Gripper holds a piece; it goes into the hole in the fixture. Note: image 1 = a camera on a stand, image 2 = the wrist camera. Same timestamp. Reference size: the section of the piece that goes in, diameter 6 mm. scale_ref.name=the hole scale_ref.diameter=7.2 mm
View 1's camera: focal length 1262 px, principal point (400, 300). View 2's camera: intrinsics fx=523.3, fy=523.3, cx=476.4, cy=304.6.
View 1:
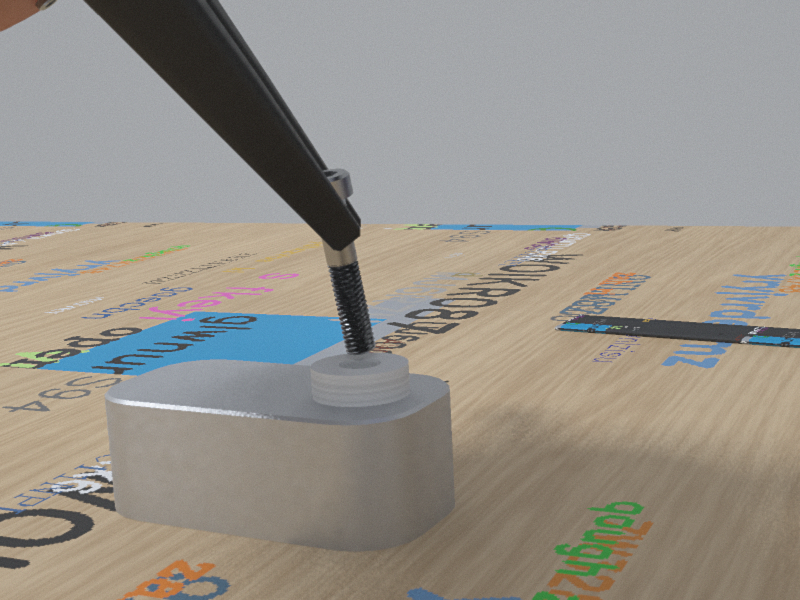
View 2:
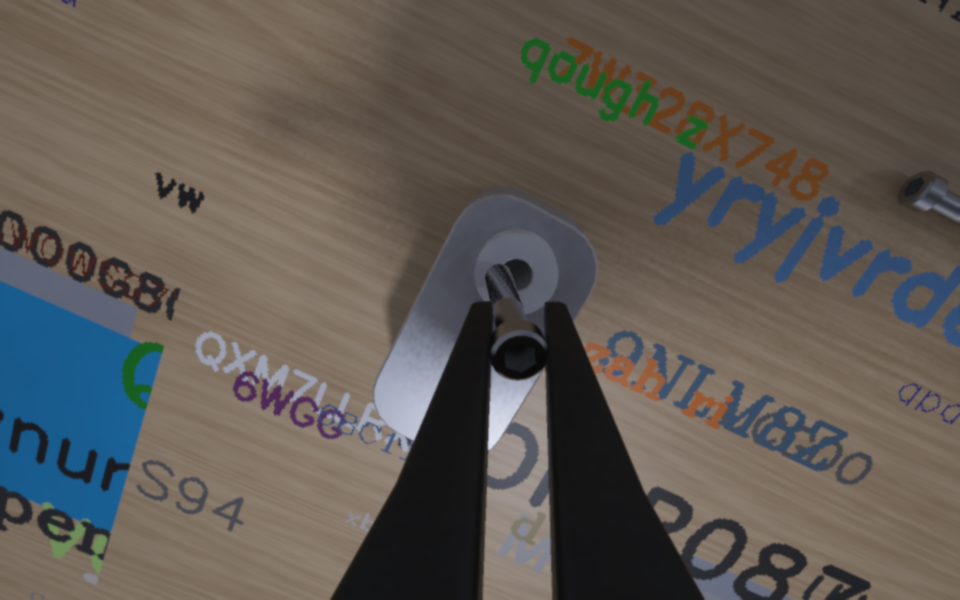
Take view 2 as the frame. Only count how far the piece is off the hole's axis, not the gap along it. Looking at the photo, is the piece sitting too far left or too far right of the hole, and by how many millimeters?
Too far left, 3.8 mm
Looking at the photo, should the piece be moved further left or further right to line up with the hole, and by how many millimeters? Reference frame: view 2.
Further right, 3.8 mm
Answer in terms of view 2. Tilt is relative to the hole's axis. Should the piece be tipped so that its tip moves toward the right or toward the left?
Its tip should move toward the right.
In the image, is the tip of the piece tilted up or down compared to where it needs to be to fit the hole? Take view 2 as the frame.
up
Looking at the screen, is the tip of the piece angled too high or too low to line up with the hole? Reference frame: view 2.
Too high
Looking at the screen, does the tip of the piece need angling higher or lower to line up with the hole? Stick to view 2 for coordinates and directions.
Lower
